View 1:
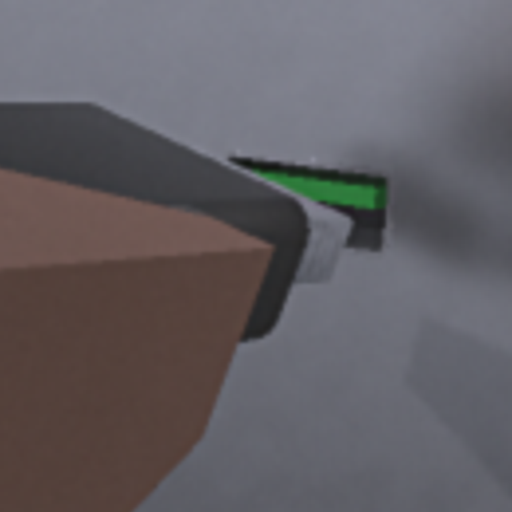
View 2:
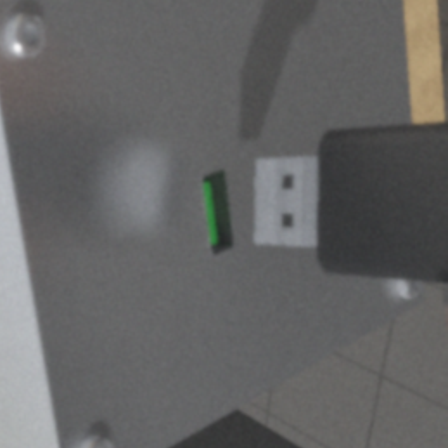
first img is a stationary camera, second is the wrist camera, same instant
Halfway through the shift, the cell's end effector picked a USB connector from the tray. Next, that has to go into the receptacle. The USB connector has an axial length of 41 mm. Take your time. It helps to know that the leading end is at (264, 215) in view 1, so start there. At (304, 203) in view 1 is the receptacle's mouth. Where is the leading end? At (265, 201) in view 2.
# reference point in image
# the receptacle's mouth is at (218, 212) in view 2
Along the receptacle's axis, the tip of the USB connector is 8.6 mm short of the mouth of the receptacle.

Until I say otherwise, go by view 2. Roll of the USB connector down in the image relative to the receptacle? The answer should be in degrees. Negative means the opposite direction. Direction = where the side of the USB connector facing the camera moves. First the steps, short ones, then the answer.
Across its leading end, its midline runs from (264, 243) to (265, 159)
Matched to the receptacle, that would run from (272, 241) to (257, 160)
So it's rolled about 16° up in the image
Final answer: -16
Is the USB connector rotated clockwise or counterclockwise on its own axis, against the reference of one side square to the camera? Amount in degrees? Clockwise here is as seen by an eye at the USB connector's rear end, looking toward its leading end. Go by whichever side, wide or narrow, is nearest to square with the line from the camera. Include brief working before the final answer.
Across its leading end, its midline runs from (264, 243) to (265, 159)
Square to the camera, that would run from (264, 243) to (265, 159)
So it's rolled about 0°
Final answer: 0°
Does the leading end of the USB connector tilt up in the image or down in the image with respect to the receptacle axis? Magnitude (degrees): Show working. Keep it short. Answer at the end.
Leading end at (265, 201)
20 mm back along its center line: (396, 202)
If it were straight, that would be at (401, 214)
The difference has a component of 11.8 px up in the image
At about 8.09 px/mm, that's 11.8 / 8.09 = 1.5 mm
Its rear end leans asin(1.5 / 20) = 4° that way, so its leading end points down in the image
Final answer: 4° down
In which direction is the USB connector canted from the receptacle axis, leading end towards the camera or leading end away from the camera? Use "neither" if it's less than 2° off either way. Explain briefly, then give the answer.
If it were straight, the USB connector would be seen about 53° from end-on
It's seen about 49° from end-on
Its rear end leans 53 - 49 = 4° towards the camera, so its leading end points away from the camera
Final answer: away
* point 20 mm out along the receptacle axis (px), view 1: (125, 217)
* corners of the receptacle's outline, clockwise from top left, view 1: (227, 155), (389, 177), (383, 253), (221, 229)
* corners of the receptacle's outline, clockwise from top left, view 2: (201, 177), (224, 168), (234, 246), (212, 256)
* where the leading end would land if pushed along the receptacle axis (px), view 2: (216, 196)
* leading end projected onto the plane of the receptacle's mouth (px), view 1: (337, 209)
